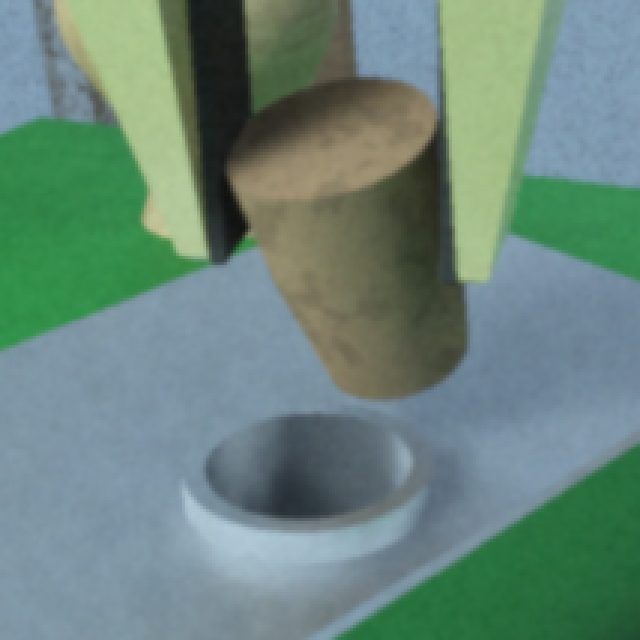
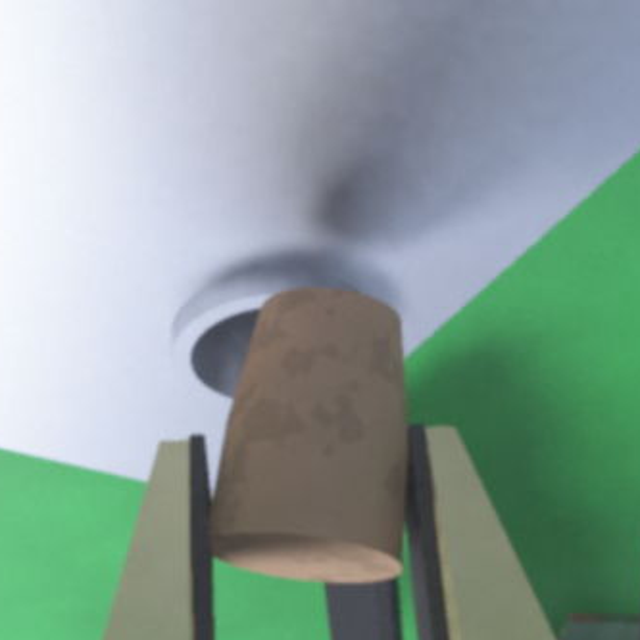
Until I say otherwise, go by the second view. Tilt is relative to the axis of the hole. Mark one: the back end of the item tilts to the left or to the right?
left

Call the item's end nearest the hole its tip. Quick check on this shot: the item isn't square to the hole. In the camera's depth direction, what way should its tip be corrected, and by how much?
Away from the camera, 13°

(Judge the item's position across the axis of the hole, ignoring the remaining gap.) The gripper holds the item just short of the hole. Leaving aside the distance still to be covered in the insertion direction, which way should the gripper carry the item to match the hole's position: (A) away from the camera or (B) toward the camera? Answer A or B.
A

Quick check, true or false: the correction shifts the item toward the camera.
False

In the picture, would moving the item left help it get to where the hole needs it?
Yes

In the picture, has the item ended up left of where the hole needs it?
No

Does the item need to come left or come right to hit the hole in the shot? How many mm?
Left, 6 mm
